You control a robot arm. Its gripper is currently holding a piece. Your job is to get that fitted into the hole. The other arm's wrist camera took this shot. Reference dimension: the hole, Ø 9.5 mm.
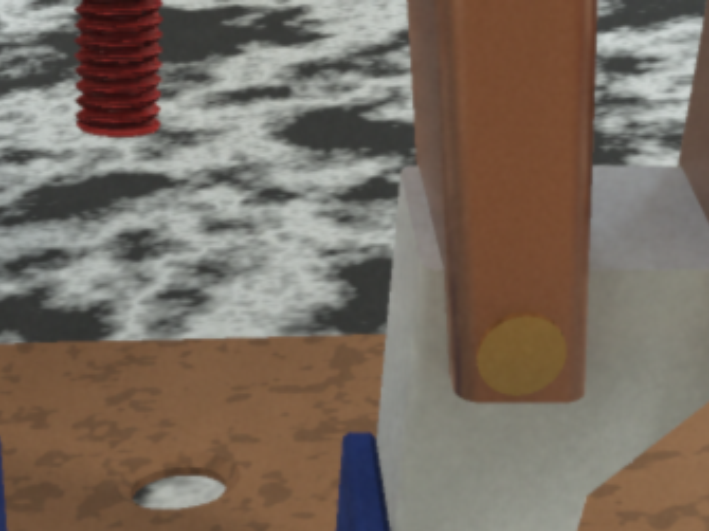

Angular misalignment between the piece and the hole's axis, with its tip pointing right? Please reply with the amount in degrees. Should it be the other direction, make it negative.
-7
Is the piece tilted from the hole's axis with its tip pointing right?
no
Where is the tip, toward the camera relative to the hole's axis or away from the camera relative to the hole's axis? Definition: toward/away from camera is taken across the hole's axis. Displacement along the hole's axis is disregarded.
away
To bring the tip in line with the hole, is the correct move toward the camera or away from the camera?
toward
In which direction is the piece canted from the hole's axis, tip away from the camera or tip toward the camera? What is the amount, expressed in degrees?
toward, 2 deg
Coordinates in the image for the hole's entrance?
(177, 479)
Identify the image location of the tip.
(117, 127)
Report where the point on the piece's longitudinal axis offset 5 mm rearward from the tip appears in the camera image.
(118, 70)
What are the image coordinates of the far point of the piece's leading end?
(116, 117)
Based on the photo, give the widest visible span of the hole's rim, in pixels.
96 px
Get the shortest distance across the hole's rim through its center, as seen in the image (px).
43 px
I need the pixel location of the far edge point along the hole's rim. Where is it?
(174, 458)
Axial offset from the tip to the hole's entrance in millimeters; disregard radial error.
32 mm
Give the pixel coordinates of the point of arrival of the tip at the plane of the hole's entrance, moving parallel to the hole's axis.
(154, 444)
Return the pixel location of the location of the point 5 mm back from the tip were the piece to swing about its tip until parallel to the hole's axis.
(111, 71)
